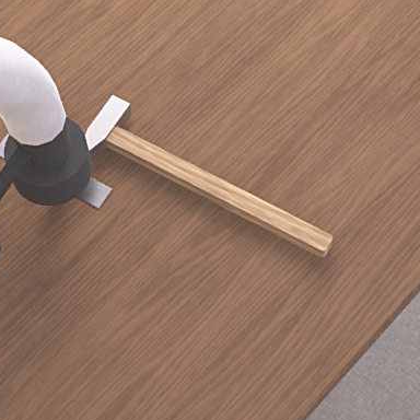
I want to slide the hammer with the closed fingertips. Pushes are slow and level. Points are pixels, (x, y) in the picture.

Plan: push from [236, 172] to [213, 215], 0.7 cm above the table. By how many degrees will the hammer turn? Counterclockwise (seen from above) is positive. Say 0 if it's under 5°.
-19
